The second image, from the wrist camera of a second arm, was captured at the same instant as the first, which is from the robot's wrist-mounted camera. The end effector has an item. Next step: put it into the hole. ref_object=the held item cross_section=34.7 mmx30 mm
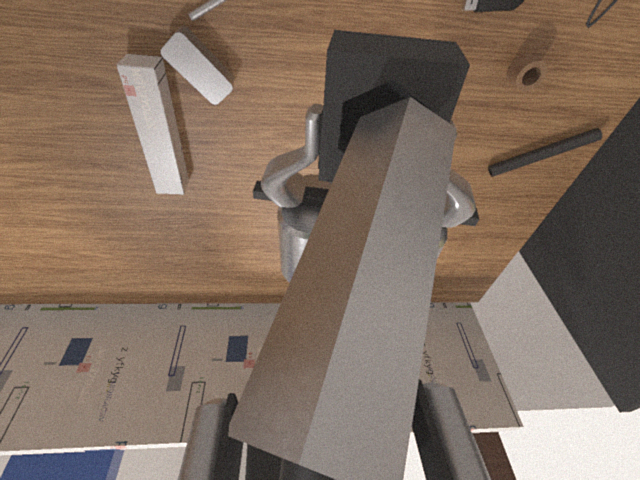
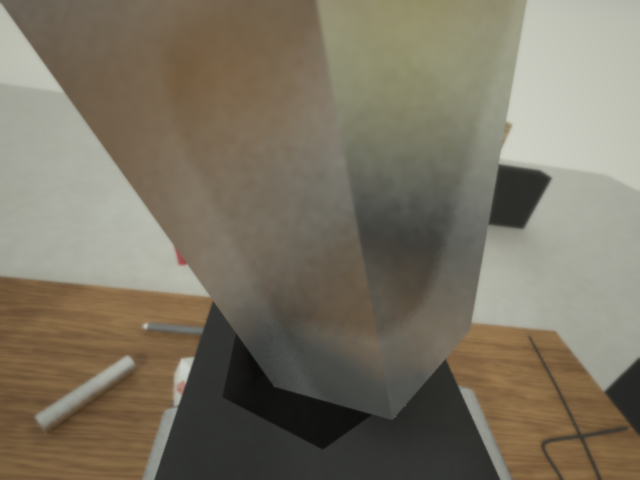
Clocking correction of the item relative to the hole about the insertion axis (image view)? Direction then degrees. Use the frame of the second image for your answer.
CW 6 deg

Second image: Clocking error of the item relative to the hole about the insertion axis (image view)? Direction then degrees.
CCW 6 deg

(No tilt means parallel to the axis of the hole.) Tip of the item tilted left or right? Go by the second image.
Right

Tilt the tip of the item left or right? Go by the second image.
Left

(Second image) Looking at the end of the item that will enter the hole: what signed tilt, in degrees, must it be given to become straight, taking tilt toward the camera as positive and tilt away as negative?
12°

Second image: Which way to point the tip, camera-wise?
Toward the camera.

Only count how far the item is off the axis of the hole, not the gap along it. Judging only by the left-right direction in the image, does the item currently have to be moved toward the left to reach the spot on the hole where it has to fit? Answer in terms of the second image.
Yes

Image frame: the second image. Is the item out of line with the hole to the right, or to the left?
right

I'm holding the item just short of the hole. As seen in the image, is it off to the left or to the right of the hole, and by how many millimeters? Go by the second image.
To the right, 6.9 mm
